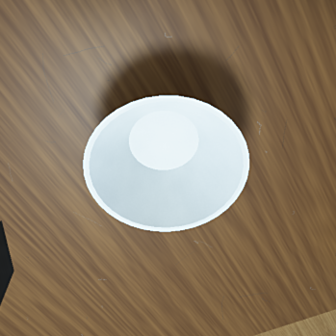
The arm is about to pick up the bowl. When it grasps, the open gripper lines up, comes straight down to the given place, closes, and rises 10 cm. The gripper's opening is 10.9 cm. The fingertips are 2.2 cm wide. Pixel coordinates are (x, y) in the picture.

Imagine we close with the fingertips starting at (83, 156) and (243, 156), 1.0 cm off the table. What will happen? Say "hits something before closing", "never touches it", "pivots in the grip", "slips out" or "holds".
holds
